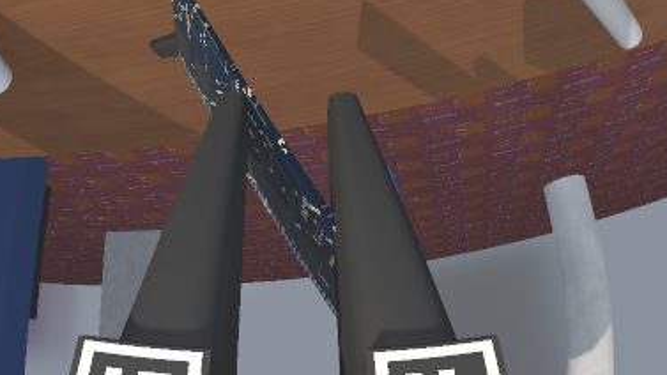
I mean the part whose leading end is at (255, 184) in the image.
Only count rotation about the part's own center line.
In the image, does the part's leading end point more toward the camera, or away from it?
Away
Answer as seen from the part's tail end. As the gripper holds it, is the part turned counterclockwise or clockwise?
Counterclockwise
